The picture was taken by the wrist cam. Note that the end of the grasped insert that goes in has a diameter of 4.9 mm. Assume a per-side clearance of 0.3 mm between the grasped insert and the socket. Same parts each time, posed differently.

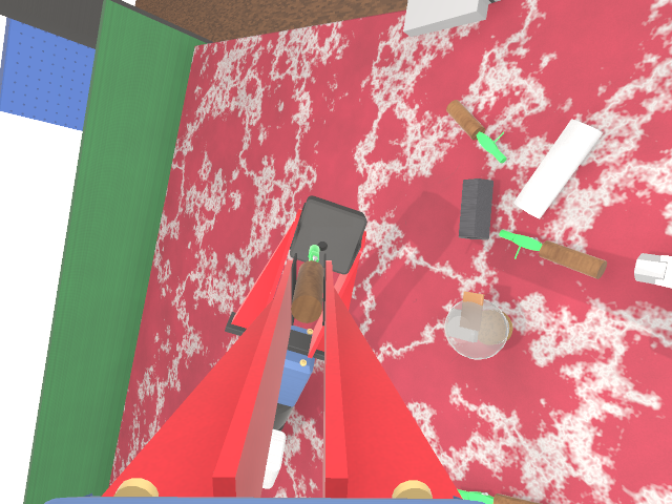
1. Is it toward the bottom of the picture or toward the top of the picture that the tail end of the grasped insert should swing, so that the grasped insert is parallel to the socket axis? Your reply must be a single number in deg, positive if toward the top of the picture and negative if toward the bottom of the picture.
4
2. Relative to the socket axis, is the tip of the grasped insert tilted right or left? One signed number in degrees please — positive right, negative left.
1
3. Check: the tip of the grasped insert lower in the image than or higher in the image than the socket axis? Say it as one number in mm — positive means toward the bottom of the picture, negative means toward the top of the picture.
-6.5

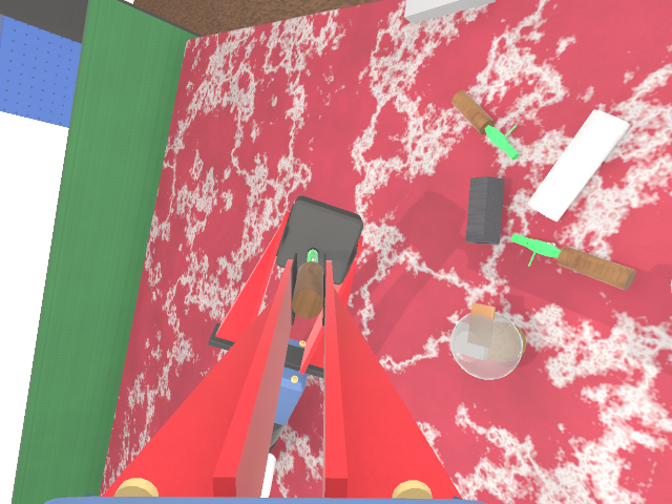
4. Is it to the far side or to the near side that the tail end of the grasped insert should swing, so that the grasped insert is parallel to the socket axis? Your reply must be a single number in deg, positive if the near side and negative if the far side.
0
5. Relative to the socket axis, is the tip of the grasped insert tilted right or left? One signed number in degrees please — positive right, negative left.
0
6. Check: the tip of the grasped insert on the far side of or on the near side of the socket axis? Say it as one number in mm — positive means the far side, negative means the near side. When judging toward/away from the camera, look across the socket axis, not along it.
0.0

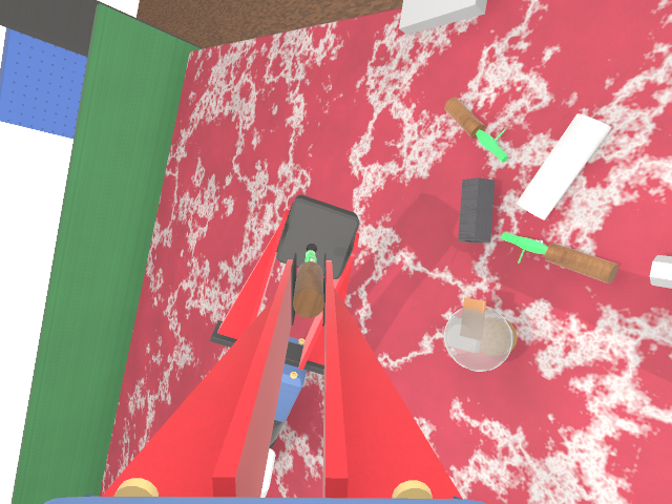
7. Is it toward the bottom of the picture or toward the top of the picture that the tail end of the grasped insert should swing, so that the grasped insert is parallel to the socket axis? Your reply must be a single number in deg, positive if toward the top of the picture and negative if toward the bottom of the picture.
1
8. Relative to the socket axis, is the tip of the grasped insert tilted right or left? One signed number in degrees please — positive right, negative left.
-1
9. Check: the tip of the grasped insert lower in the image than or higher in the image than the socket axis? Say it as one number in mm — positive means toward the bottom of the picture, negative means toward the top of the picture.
-0.1

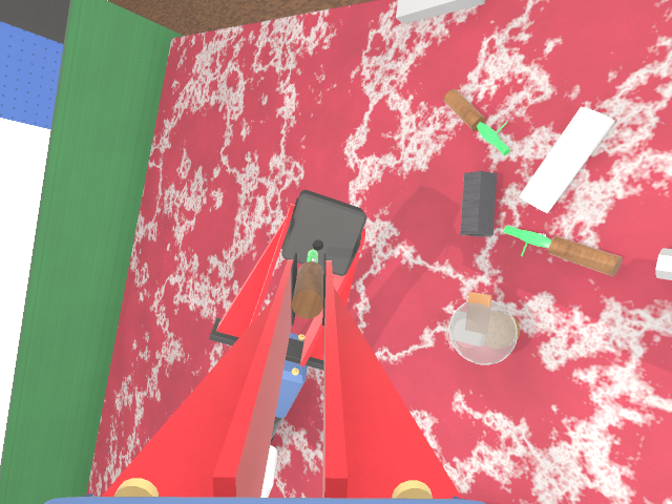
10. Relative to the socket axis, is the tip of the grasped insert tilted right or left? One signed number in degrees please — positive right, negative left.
3
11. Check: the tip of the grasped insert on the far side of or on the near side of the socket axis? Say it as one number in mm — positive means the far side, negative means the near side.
2.0
